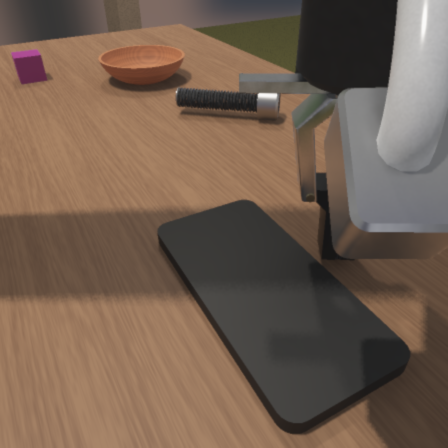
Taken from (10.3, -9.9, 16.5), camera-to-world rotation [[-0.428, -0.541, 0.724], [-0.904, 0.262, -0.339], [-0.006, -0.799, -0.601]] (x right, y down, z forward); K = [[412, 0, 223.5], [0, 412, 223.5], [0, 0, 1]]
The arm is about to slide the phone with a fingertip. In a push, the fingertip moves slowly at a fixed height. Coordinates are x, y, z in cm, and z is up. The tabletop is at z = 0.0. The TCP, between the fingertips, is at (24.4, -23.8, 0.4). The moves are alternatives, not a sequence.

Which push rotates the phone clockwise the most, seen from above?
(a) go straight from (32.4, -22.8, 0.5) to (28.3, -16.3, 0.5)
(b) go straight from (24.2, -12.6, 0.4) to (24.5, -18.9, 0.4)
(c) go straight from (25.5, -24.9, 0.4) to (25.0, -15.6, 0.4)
(b)

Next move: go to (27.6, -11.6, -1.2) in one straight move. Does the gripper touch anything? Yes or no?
Yes

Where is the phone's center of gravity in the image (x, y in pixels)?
(262, 285)

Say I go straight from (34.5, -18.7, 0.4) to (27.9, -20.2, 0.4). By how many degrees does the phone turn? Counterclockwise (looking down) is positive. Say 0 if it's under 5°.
-12

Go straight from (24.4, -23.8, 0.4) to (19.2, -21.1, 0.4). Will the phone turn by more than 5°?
Yes.

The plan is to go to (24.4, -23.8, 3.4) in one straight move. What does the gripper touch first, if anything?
Nothing

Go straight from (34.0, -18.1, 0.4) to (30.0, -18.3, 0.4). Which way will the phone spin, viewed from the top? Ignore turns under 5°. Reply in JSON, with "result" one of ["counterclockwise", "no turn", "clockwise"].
{"result": "no turn"}

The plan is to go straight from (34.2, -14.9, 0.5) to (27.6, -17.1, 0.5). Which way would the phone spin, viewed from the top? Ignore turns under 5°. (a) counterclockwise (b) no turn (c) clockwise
b

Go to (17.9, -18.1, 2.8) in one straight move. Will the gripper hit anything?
Yes

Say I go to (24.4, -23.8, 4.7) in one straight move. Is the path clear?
Yes
